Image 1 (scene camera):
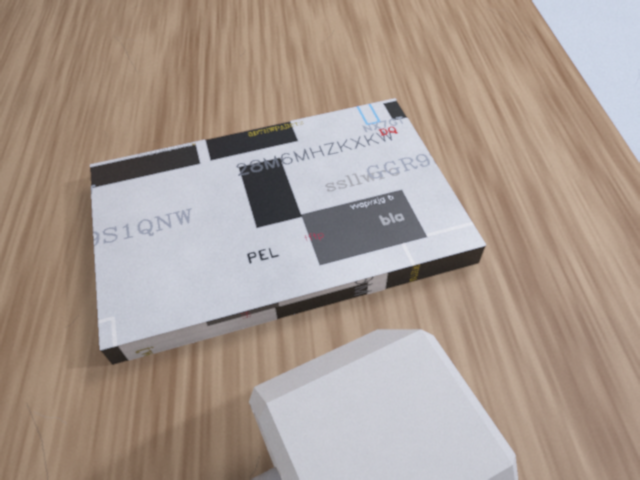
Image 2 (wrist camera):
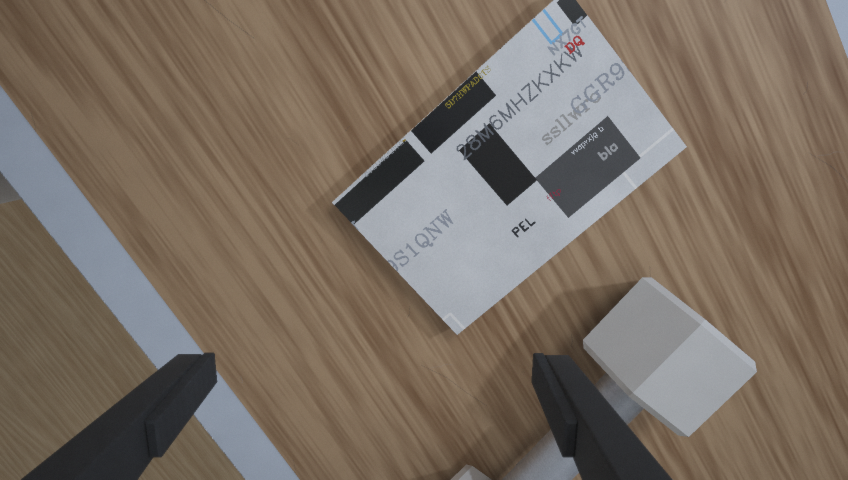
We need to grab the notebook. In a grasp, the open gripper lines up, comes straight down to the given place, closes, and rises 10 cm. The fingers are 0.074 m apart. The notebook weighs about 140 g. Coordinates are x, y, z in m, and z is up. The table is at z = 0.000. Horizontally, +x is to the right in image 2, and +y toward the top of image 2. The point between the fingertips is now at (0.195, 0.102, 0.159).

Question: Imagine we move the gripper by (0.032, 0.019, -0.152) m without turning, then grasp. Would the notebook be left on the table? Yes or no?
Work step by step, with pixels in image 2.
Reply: Open fingertips: (388, 189) and (535, 190)
Their height above the table: 0.007 m
Way in: a finger hits the notebook at (542, 185).
Answer: Yes

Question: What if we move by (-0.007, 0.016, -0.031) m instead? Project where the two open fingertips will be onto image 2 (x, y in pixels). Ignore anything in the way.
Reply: (226, 263) and (486, 264)

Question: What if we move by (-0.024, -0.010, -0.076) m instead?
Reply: (229, 295) and (425, 296)
